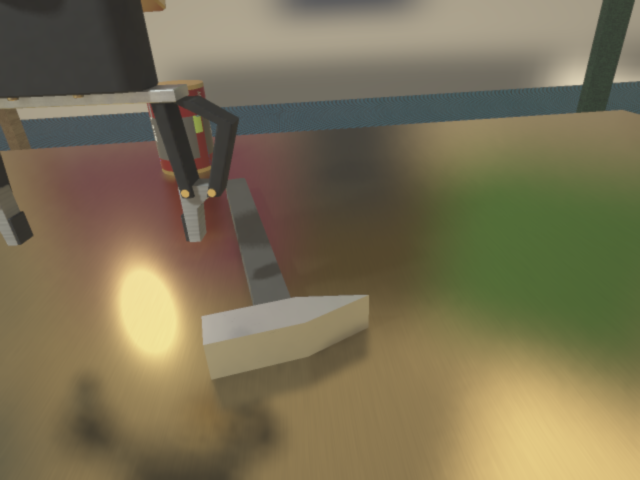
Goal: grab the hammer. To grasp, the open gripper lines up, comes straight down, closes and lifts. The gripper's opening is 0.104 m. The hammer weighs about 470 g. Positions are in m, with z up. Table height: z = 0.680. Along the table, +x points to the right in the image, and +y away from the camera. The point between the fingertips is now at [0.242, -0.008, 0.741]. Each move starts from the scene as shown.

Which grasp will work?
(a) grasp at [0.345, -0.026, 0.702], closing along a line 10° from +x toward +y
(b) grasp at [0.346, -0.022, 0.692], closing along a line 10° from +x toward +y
(b)

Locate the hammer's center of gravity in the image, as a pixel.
[270, 312]

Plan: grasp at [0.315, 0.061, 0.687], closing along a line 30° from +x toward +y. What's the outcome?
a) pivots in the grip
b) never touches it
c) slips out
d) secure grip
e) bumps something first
a

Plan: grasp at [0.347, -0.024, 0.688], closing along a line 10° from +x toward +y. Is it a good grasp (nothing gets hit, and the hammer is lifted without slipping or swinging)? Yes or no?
Yes

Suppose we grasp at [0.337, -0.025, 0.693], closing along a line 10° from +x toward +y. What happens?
It's held firmly, and lifts cleanly.

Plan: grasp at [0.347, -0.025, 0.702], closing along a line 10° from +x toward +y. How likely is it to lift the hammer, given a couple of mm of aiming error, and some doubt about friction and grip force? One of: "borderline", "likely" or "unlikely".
unlikely

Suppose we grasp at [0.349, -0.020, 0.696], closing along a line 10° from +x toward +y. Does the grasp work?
Yes.

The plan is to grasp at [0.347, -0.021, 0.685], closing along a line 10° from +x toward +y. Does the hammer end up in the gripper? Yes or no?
Yes

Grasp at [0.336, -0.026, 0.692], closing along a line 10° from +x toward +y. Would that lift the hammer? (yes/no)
yes
